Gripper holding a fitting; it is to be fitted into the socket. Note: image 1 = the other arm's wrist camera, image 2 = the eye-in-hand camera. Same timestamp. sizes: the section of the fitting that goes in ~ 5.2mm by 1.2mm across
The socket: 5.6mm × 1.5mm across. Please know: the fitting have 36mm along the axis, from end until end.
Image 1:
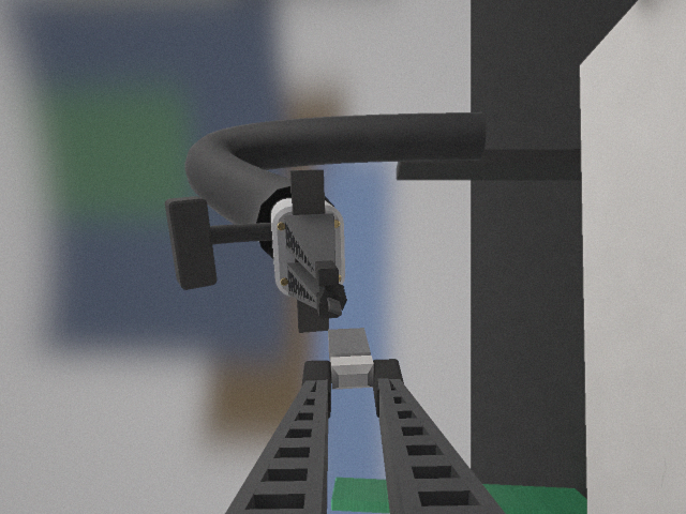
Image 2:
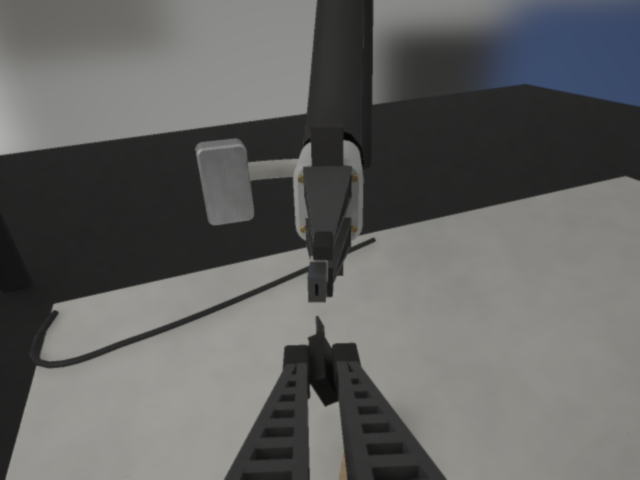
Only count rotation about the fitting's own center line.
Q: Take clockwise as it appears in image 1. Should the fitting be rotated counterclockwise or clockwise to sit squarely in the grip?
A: Counterclockwise
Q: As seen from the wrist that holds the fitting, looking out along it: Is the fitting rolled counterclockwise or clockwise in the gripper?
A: Counterclockwise
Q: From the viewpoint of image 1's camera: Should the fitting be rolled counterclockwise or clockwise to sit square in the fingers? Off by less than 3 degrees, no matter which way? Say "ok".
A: Counterclockwise
